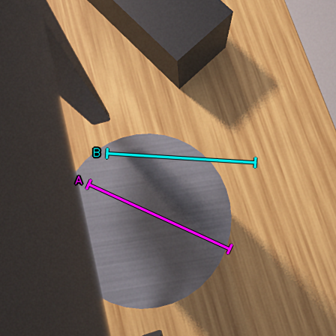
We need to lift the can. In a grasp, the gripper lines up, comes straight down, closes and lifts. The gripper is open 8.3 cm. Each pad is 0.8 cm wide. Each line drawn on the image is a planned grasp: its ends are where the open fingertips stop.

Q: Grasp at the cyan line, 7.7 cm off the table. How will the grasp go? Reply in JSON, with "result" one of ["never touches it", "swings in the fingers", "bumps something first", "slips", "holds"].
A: {"result": "slips"}
